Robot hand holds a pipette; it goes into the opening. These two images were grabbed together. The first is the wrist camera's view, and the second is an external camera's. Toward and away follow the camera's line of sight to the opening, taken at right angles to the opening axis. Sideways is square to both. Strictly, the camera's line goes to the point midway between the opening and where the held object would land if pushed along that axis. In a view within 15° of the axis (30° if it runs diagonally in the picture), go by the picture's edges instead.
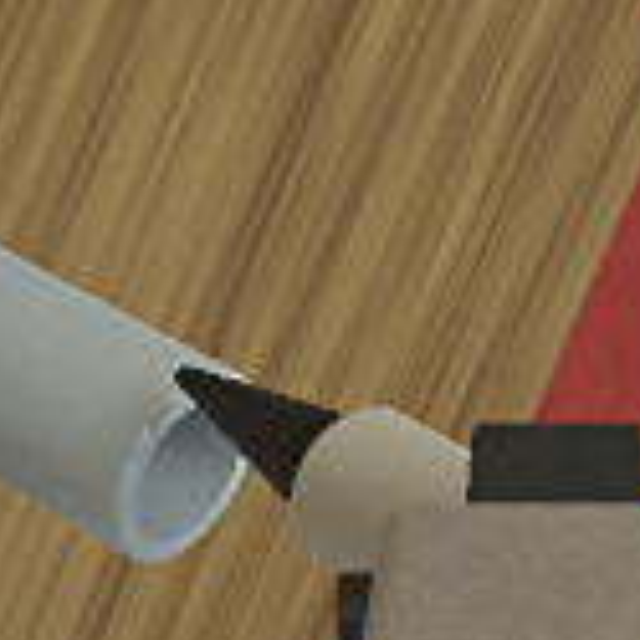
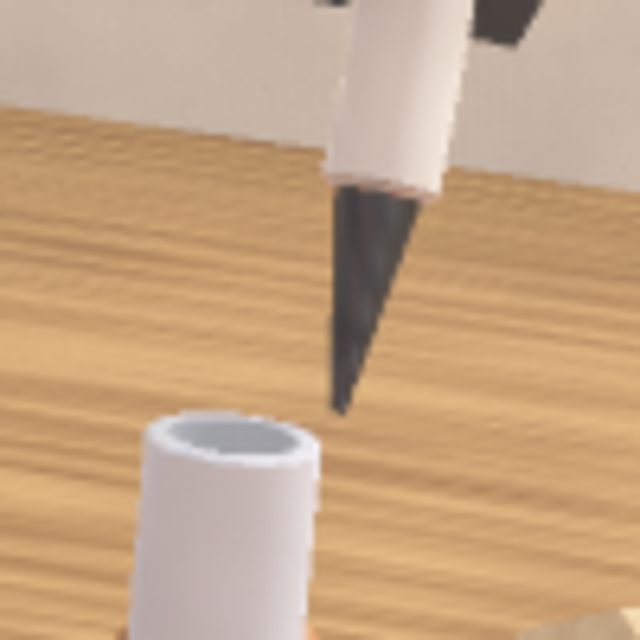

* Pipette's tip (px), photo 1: (184, 375)
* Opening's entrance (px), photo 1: (191, 469)
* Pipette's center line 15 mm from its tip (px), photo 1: (292, 443)
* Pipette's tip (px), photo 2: (337, 413)
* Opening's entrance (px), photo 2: (233, 436)
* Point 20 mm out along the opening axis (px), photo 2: (251, 241)
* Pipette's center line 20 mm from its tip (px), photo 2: (373, 219)
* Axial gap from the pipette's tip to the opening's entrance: 1 mm
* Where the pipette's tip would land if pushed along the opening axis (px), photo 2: (335, 427)
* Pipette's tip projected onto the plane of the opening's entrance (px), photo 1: (170, 368)
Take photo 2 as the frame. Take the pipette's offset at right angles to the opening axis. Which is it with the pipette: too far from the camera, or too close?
Too far from the camera, 7 mm.
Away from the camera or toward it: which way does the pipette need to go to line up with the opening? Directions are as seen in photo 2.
toward
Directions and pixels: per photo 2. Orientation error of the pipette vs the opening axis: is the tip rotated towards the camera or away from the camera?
Towards
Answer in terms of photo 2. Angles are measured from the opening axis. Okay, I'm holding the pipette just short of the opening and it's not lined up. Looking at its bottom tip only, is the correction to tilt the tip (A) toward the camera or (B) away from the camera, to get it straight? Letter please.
B
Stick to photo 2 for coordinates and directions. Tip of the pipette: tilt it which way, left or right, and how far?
5.4° to the right
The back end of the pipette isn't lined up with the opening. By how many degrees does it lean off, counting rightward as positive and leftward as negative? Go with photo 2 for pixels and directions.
+5.4°
